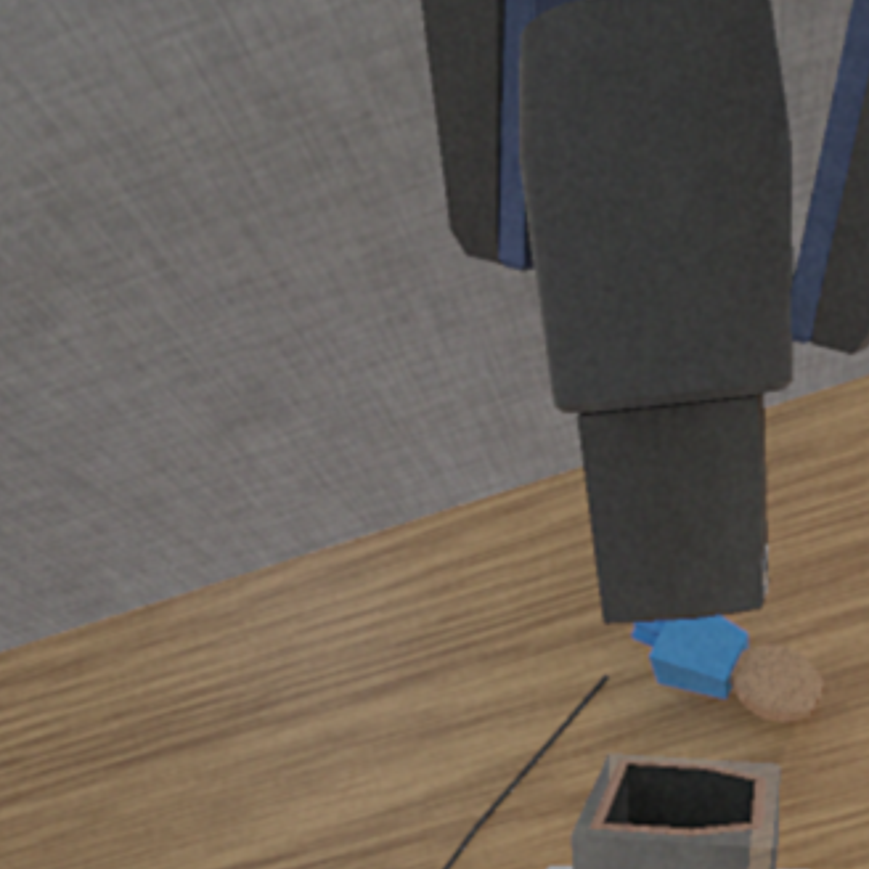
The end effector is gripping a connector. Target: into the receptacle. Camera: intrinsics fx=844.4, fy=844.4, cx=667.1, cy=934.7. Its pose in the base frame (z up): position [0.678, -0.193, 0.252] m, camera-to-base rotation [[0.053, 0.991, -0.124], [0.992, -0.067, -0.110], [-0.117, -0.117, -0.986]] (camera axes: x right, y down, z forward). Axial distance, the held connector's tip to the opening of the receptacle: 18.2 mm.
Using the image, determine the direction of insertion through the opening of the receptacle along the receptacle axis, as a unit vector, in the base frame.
[0.75, -0.13, -0.65]
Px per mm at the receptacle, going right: 9.8
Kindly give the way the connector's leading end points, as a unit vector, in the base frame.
[0.77, -0.03, -0.64]
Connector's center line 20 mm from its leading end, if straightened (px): (700, 336)
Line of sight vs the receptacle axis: 65°
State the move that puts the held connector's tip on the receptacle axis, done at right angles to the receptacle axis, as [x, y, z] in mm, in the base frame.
[1.8, -0.1, 2.1]
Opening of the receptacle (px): (684, 796)
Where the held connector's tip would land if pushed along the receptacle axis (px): (685, 785)
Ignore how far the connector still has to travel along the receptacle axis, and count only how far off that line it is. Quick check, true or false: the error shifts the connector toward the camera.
False
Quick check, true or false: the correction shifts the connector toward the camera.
True
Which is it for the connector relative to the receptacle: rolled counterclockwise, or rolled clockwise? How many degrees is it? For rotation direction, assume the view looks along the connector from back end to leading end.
2° clockwise
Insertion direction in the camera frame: [-0.02, 0.83, 0.56]
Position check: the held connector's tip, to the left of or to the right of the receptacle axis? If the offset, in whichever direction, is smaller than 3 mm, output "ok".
ok
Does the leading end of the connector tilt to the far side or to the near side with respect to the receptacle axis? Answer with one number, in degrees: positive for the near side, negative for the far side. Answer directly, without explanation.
1
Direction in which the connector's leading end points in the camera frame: [0.09, 0.84, 0.54]
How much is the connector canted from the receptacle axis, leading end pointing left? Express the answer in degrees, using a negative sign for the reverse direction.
-6
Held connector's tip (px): (691, 601)
